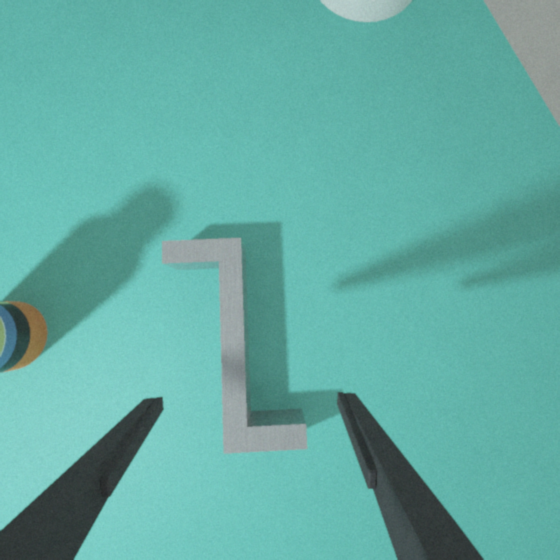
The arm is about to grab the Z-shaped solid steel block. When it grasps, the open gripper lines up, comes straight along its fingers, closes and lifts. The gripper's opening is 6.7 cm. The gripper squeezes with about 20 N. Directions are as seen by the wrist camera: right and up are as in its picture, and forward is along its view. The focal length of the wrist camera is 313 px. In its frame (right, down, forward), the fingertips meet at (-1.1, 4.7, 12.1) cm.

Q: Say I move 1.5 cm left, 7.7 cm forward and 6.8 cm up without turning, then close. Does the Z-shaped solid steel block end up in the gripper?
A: No
